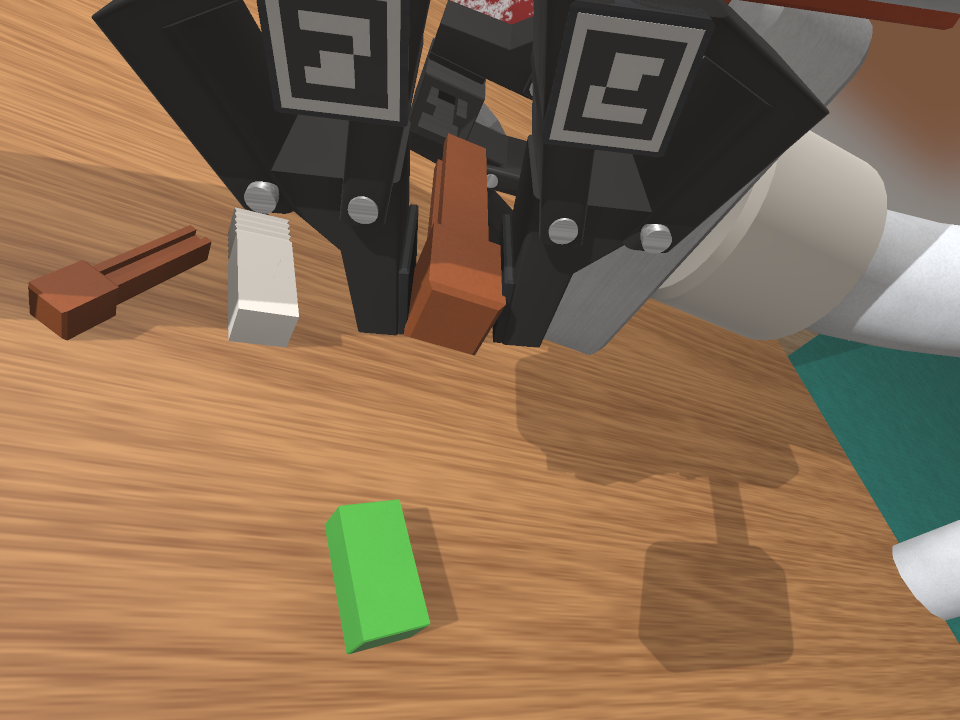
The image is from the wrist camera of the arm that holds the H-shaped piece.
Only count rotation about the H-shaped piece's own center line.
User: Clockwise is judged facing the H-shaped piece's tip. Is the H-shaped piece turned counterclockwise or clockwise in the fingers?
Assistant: Counterclockwise
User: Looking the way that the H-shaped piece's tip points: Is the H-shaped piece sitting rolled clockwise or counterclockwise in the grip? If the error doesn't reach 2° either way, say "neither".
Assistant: Clockwise
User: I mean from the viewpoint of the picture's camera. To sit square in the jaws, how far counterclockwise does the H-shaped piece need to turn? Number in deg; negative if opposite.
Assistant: 16
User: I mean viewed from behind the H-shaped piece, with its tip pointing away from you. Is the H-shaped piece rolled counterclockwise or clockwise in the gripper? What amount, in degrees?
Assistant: 16° clockwise
